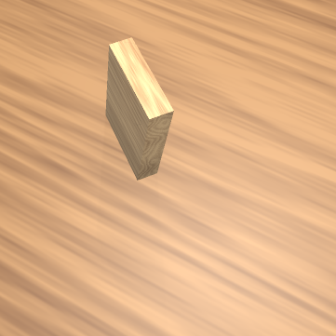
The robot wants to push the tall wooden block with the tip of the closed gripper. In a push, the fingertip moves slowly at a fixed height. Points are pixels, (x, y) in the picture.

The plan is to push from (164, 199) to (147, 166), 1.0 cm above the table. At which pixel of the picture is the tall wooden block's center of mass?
(134, 113)

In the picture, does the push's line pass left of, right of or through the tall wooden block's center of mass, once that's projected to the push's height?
Through it

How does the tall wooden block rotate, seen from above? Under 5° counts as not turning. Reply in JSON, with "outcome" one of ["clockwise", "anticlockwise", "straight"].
{"outcome": "straight"}
